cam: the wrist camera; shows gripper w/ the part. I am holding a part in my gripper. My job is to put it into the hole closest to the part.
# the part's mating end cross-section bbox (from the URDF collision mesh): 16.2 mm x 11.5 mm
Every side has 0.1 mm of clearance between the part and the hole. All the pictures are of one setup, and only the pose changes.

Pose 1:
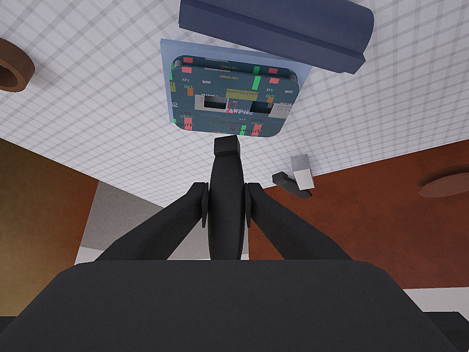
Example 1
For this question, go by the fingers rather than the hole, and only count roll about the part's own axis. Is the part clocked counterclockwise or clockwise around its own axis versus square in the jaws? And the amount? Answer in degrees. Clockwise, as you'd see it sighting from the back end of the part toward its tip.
15° counterclockwise
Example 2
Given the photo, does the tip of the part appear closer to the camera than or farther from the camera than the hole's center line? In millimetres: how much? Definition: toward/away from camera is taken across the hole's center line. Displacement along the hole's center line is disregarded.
6.4 mm farther
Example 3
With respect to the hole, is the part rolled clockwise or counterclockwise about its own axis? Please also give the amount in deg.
22° counterclockwise
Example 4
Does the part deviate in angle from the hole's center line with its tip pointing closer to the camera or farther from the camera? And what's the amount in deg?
2° farther
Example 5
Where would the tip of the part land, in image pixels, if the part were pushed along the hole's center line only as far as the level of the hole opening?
(227, 109)
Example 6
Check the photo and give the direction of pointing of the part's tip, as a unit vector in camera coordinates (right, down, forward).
[0.00, -0.86, 0.51]

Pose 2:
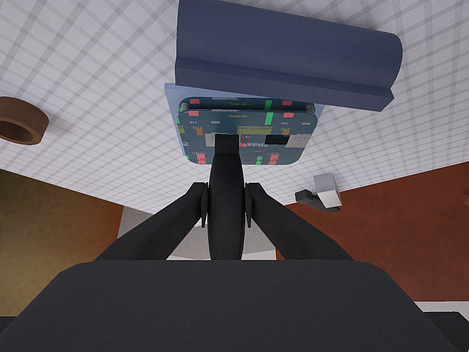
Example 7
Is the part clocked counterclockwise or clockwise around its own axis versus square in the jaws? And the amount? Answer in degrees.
0°
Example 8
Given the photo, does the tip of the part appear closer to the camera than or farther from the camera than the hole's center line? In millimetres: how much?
0.0 mm
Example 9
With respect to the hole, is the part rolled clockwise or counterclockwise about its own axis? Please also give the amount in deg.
0°
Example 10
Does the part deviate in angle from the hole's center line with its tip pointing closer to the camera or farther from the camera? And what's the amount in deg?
0°
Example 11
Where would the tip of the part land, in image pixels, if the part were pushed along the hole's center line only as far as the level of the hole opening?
(227, 139)
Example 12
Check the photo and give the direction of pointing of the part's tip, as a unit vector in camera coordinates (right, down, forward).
[-0.01, -0.89, 0.46]

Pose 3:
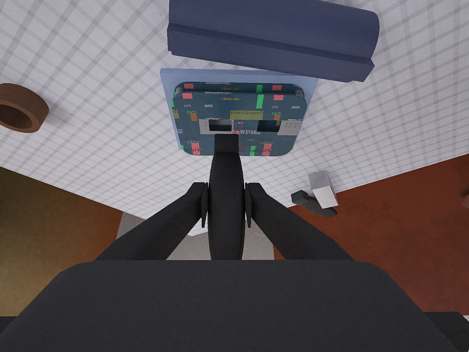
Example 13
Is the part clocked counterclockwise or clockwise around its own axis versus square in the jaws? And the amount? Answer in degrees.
0°
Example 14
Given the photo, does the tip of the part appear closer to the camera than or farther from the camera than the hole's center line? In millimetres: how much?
0.1 mm farther
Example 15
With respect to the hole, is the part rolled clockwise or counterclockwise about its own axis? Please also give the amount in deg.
0°
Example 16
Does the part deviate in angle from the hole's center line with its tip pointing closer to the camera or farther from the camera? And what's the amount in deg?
7° closer
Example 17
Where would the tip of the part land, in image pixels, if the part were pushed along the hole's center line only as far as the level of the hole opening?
(226, 125)
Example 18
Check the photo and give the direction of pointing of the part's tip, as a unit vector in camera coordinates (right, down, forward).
[-0.01, -0.90, 0.43]

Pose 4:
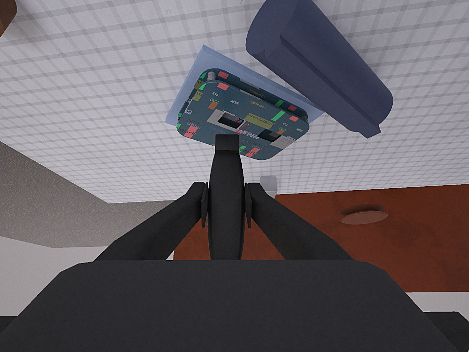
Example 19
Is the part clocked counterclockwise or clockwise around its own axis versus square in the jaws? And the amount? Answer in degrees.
0°
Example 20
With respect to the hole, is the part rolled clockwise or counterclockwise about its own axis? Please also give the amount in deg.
29° counterclockwise
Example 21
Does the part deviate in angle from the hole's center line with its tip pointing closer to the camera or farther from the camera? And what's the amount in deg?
0°
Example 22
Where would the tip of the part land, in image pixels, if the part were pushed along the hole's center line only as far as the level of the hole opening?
(227, 121)
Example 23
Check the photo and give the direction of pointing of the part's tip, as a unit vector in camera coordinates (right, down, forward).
[0.00, -0.89, 0.45]
